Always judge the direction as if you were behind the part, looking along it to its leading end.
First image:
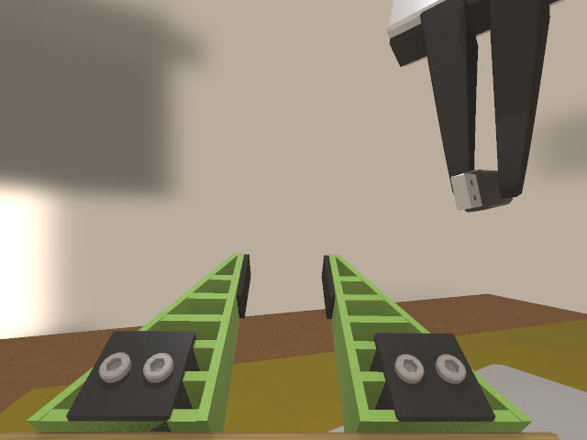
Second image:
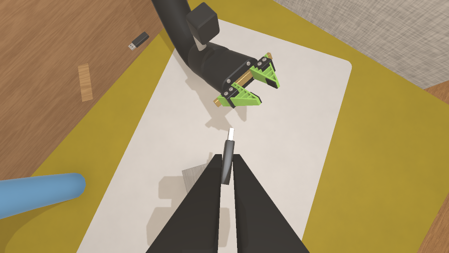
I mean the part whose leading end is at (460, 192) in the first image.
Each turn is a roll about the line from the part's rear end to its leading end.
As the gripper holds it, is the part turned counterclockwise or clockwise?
clockwise
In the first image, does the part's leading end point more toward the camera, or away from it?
toward
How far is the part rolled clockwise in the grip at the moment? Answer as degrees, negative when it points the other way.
5
